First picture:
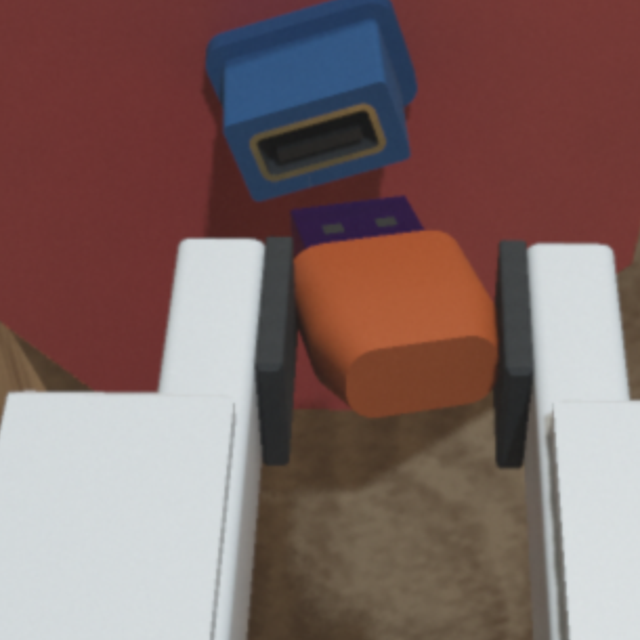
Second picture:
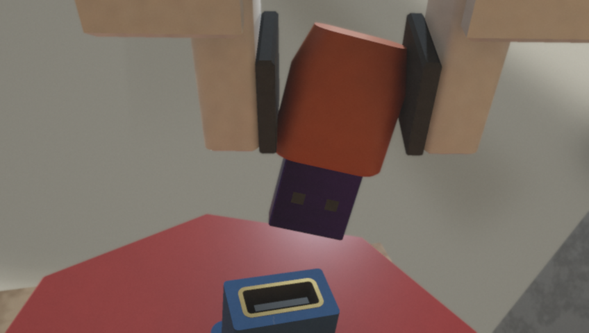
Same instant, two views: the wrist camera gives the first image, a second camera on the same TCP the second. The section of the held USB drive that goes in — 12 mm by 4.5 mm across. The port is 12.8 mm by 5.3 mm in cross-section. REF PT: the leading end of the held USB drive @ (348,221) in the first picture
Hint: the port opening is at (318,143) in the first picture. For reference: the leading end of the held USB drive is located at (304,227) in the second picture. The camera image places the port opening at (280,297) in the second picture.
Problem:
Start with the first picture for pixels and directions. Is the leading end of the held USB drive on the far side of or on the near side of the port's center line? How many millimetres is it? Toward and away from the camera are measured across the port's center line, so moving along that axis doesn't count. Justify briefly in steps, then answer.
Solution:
The first picture: leading end at (348,221), port at (318,143)
The second picture: leading end at (304,227), port at (280,297)
Let g be the gap along the axis, d the offset away from the first picture's camera, and s the offset to the right in the first picture
s ≈ 2.5 mm
In the first picture it looks 8.1 mm out along the axis: 0.58 g + 0.81 d - 0.01 s = 8.1
In the second picture it looks 11.2 mm out along the axis: 0.67 g - 0.74 d + 0.09 s = 11.2
Solving: g = 15.3 mm, d = -0.9 mm
Answer: near side, 0.9 mm

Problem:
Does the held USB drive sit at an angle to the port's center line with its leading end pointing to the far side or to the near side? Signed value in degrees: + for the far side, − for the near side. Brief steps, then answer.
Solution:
If it were straight, the held USB drive would be seen about 39° from end-on
It's seen about 28° from end-on
Its rear end leans 39 - 28 = 11° to the near side, so its leading end points to the far side
Answer: 11

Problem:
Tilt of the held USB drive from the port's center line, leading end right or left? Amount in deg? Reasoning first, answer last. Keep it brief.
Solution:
Leading end at (348,221)
30 mm back along its center line: (420,370)
If it were straight, that would be at (370,435)
The difference has a component of 54.7 px right
At about 11.63 px/mm, that's 54.7 / 11.63 = 4.7 mm
Its rear end leans asin(4.7 / 30) = 9° that way, so its leading end points left
Answer: left, 9°

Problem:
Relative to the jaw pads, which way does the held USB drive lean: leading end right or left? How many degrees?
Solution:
left, 14°

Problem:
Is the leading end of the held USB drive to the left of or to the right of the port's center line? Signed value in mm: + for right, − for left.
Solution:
2.5

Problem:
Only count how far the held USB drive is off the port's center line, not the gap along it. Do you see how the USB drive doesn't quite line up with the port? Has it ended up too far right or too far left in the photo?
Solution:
It's ended up too far right.

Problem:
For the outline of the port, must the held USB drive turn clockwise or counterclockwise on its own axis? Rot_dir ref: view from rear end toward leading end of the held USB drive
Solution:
counterclockwise

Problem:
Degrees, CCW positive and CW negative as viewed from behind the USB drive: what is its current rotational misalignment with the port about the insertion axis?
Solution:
-16°

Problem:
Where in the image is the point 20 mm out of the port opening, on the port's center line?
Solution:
(327,260)

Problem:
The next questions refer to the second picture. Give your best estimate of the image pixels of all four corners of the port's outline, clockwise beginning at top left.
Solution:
(241,291), (311,281), (320,303), (248,314)

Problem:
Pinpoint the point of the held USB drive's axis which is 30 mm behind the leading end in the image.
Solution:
(358,43)

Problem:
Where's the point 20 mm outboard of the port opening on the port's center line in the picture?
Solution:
(292,207)

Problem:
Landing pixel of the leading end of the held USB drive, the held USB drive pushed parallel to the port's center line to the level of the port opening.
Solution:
(295,293)

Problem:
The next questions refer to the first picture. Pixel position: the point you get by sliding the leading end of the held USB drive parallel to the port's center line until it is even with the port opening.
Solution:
(340,134)

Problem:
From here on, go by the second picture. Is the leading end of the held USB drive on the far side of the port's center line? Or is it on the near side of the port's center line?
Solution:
far side

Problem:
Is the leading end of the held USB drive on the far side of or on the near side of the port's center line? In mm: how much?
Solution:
far side, 1.3 mm
